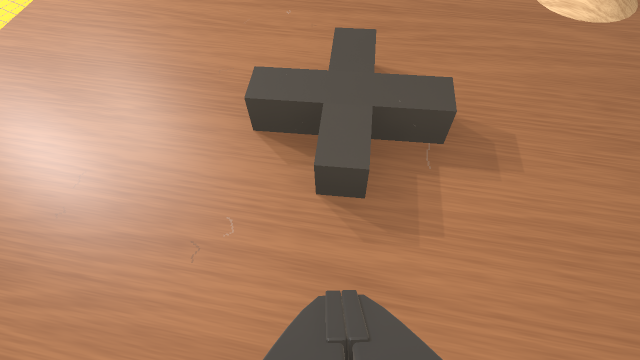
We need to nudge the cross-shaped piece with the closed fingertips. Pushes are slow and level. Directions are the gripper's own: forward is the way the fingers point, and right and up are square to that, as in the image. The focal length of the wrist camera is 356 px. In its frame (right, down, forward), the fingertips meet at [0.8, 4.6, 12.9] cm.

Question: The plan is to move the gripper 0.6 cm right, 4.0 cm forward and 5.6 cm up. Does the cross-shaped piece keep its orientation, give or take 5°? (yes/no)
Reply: yes

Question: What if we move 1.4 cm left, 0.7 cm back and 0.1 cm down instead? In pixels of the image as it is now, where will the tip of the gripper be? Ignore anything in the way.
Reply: [302, 319]
